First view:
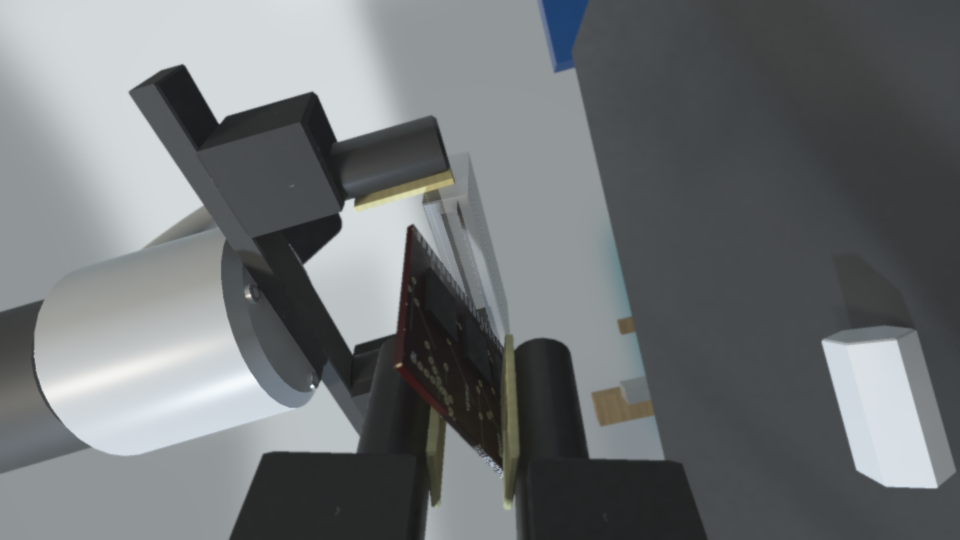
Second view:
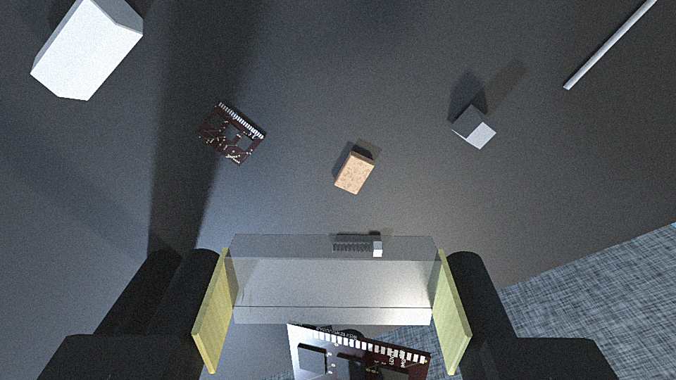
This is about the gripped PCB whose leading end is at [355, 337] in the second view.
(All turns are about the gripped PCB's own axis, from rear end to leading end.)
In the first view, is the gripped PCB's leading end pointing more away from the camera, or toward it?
away
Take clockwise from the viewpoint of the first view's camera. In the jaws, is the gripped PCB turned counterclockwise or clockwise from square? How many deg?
30 degrees counterclockwise
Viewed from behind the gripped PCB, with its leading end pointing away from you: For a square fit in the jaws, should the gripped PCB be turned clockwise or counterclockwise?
clockwise
